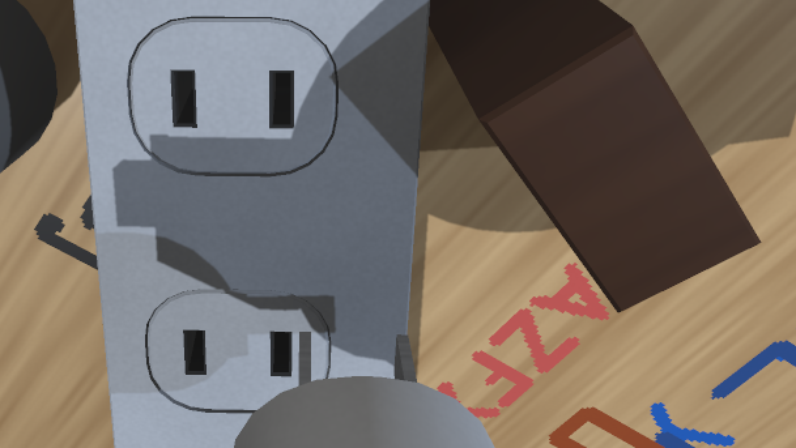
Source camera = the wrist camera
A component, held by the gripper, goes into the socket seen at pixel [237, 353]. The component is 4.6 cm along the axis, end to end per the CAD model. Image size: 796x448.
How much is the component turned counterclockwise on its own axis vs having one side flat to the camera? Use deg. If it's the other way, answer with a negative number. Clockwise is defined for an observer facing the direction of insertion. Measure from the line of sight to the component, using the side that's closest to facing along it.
-6

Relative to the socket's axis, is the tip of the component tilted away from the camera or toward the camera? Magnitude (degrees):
toward, 3 degrees

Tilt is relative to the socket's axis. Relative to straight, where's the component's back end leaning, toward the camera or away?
It's leaning away from the camera.

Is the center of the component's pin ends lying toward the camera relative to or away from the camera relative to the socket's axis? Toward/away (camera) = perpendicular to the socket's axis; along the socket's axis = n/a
toward

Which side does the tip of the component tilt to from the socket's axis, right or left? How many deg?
right, 1 degree

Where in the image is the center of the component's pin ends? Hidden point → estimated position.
(352,350)

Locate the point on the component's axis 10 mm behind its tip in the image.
(357,411)

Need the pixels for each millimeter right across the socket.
6.8

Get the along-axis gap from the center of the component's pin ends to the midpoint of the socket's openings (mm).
7.4 mm

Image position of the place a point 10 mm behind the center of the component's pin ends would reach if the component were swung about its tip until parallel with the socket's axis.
(359,408)

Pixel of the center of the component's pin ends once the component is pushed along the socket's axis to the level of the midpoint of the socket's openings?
(348,314)
